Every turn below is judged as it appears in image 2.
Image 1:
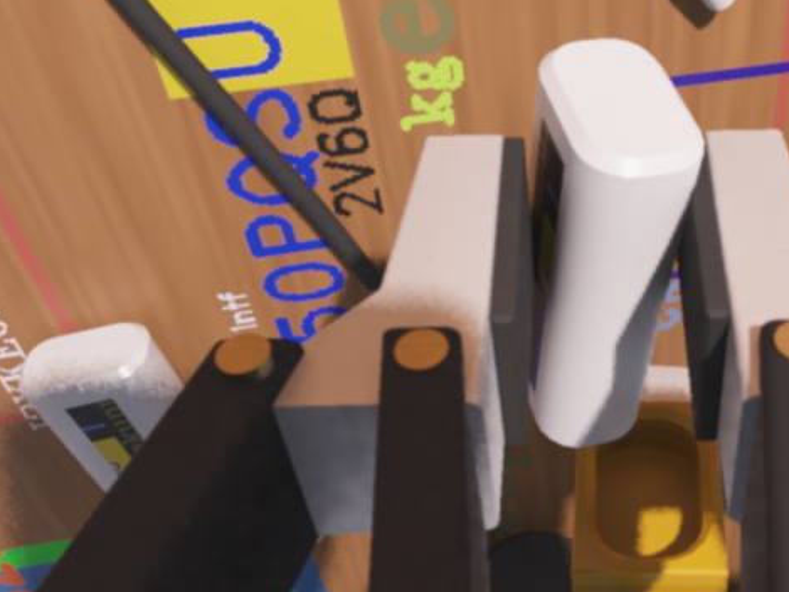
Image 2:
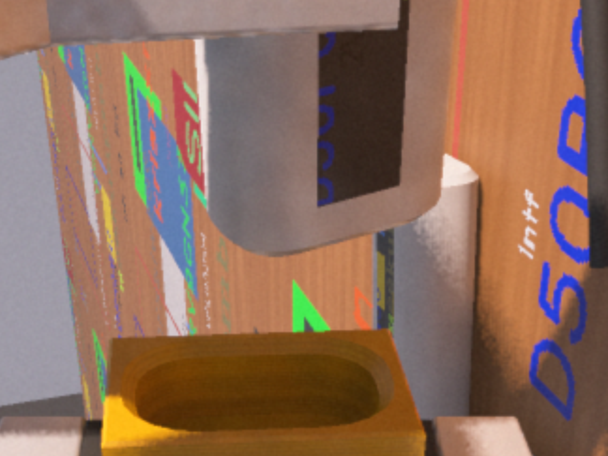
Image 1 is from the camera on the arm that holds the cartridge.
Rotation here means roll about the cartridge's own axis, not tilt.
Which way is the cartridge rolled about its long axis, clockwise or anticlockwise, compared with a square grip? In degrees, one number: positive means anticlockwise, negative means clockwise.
18
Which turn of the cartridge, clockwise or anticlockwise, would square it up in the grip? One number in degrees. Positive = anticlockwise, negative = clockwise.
-18
